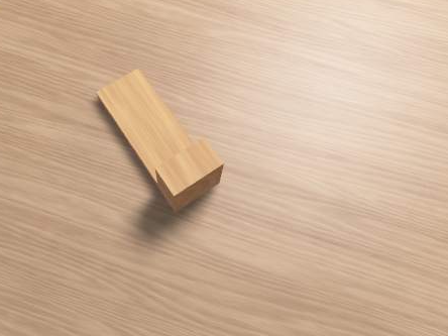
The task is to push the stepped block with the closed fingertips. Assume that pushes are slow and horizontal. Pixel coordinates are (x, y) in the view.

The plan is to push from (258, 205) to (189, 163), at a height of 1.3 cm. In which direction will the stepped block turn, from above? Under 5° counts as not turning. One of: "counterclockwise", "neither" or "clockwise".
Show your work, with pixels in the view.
In the view, it goes mostly left.
The center of mass is at (169, 151).
The push's line passes through the center of mass.
Pushing left, through the center of mass, slides it with almost no turn.
Answer: neither
